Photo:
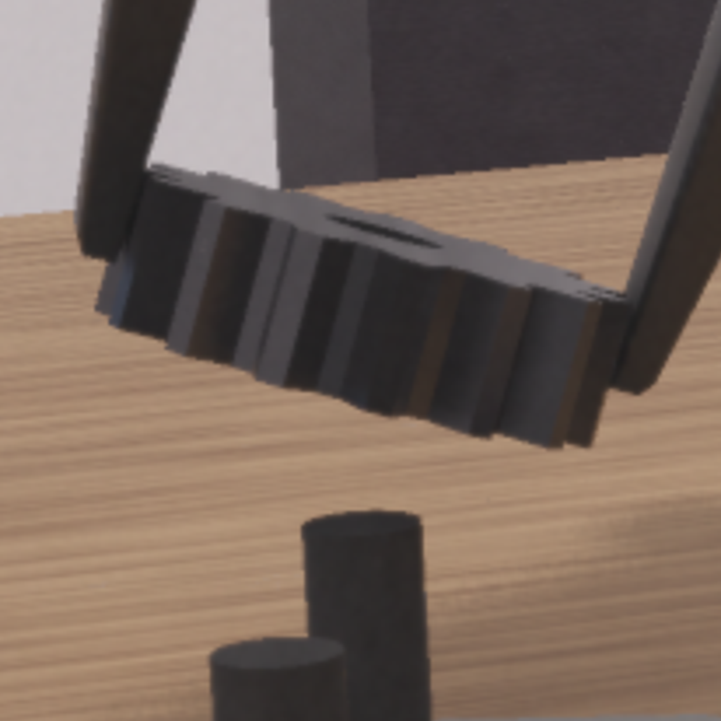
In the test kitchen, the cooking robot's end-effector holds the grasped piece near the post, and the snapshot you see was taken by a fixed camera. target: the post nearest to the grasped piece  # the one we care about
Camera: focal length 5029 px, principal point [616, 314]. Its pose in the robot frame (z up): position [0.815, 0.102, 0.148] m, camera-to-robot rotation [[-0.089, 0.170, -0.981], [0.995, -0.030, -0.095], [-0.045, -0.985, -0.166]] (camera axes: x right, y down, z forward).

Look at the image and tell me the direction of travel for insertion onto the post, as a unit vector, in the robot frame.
[0.00, 0.00, -1.00]
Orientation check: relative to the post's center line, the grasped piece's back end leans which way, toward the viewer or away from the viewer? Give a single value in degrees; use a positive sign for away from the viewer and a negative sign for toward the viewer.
4
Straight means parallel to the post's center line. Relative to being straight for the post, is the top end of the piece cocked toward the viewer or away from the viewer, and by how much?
Away from the viewer, 4°
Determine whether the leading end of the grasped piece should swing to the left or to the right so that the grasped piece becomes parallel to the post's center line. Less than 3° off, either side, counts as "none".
Right
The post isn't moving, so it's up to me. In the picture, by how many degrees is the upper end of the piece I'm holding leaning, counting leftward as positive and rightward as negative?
-18°
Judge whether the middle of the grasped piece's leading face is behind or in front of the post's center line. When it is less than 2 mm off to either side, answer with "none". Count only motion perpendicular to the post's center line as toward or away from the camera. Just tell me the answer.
Behind
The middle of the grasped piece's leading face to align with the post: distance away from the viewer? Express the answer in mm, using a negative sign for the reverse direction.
-5.0
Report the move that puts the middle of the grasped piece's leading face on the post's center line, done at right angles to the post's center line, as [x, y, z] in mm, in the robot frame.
[4.8, 1.7, 0.0]
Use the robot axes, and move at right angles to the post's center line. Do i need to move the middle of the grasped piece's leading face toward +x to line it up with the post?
Yes
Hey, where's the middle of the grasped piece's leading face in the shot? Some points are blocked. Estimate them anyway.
[344, 377]
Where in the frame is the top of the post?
[361, 522]
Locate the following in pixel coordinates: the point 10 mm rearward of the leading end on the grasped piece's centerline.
[369, 286]
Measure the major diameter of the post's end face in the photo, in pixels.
121
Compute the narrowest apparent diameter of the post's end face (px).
25
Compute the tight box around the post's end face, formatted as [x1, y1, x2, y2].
[301, 510, 422, 535]
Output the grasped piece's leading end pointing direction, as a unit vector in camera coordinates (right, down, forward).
[-0.27, 0.96, 0.08]
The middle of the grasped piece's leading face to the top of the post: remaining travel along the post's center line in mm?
14.8 mm
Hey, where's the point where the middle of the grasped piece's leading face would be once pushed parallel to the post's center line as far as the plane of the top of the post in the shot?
[352, 513]
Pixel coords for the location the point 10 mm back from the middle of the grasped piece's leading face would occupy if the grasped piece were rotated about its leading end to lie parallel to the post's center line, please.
[339, 283]
